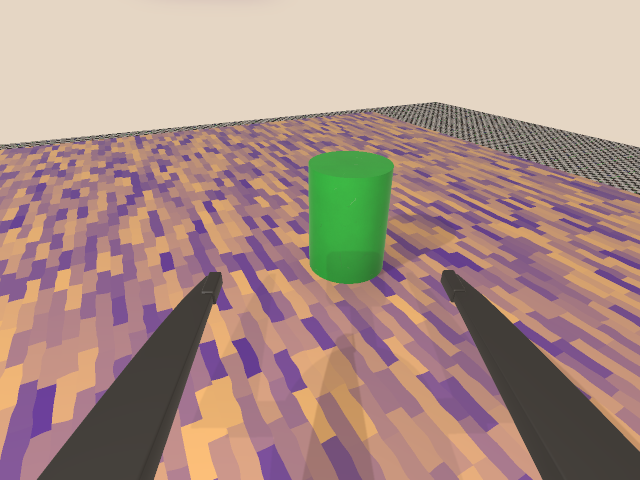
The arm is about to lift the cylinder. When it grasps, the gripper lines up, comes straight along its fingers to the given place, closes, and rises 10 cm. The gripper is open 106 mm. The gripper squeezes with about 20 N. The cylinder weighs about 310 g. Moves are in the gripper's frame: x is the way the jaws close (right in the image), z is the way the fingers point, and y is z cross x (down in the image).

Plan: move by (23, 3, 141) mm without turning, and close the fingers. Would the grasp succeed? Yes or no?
Yes
